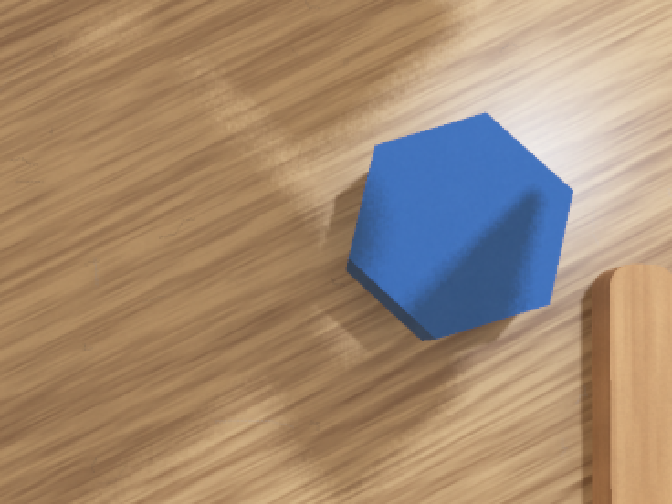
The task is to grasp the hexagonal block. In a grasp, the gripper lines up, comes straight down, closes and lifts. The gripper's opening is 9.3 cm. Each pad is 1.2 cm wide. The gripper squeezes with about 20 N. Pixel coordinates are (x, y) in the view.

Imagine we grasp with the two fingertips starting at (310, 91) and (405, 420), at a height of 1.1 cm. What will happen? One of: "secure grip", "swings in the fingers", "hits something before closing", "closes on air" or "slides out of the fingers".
slides out of the fingers
